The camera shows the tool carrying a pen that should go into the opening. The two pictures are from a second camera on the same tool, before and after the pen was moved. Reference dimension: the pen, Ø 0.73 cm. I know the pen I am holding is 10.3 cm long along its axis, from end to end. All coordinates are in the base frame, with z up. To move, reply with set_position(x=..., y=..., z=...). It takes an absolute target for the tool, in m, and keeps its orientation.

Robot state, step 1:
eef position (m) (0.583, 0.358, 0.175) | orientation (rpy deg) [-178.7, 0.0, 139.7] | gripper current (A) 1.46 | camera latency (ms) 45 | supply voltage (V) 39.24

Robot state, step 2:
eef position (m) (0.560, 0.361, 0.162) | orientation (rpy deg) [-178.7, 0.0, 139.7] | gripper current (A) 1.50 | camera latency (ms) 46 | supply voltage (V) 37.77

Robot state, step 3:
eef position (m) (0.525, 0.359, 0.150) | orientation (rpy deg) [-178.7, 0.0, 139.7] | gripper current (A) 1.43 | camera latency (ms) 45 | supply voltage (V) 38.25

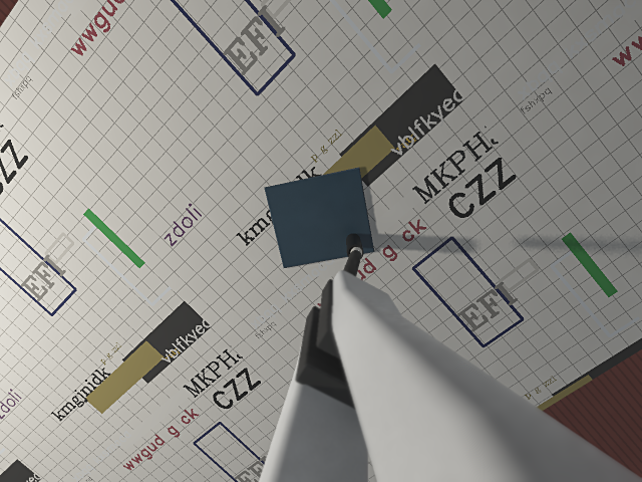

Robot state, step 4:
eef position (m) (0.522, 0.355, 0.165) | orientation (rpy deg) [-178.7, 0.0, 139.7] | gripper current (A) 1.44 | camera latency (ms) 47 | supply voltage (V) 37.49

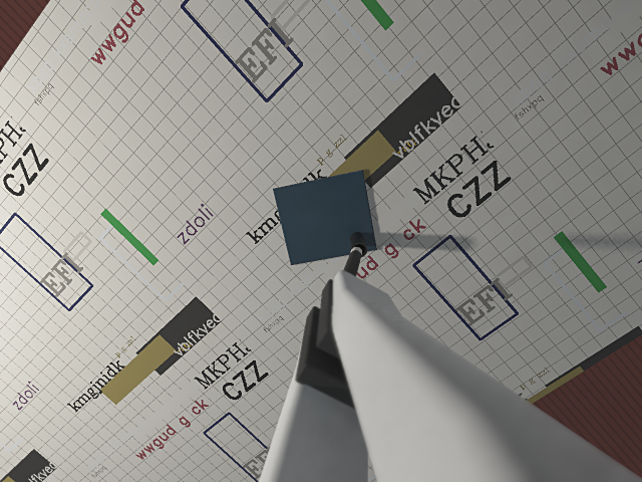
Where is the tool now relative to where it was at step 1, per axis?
(-0.061, -0.003, -0.010)
